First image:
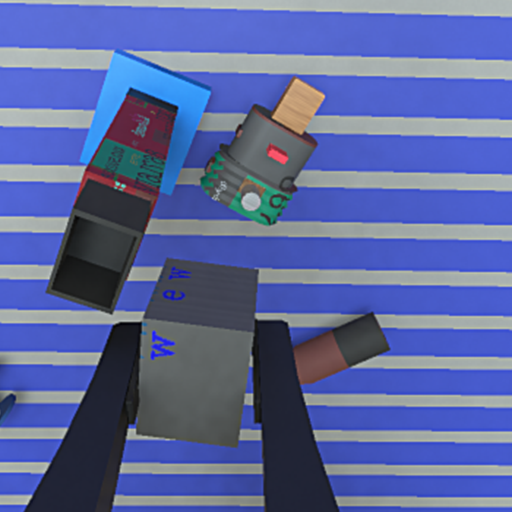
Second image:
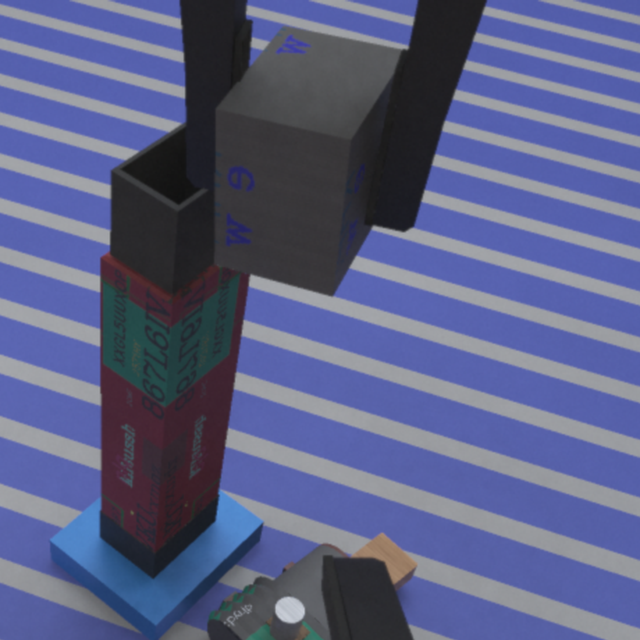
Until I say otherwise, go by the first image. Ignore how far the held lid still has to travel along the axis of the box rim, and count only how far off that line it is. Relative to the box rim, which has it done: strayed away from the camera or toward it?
away
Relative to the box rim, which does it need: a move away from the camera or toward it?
toward
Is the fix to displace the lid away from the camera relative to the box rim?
No
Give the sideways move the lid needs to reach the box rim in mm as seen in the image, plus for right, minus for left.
-23.7 mm
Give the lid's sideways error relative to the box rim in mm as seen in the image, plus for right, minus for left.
+23.7 mm
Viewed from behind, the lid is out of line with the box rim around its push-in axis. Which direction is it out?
Counterclockwise
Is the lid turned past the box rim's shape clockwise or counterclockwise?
counterclockwise
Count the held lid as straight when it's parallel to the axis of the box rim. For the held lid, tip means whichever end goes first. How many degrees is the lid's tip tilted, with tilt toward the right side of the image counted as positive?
6°
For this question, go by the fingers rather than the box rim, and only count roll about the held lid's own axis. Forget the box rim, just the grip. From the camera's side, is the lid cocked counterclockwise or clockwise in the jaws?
clockwise
